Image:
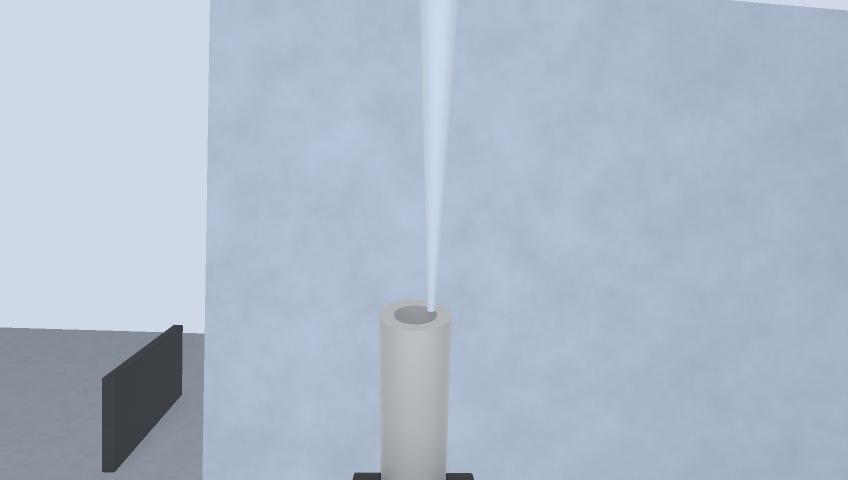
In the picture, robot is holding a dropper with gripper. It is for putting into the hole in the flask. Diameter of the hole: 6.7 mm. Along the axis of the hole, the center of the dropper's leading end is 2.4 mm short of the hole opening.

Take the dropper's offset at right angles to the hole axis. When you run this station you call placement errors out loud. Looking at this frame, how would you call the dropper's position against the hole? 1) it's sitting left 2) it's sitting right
2
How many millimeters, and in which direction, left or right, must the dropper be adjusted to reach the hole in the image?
2 mm, left
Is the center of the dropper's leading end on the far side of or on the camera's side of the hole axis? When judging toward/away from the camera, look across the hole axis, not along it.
Camera's side
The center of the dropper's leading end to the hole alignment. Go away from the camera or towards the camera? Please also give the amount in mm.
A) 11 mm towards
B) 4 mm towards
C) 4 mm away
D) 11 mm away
C
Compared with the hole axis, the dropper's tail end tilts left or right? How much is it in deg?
0°
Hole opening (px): (415, 314)
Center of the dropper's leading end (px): (431, 310)
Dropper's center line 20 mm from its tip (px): (434, 174)
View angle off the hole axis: 65°
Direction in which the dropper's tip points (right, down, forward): [-0.02, 0.95, 0.32]
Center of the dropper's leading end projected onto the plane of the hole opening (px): (430, 325)
